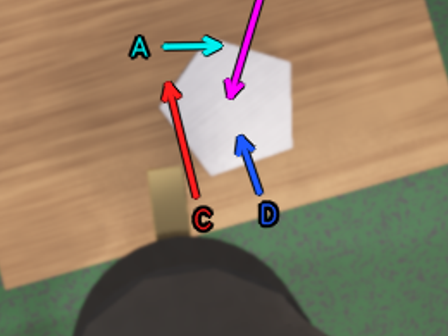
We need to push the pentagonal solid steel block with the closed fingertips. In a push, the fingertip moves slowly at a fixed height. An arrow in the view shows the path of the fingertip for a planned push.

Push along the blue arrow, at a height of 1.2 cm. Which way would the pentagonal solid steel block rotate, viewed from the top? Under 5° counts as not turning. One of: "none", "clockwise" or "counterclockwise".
none
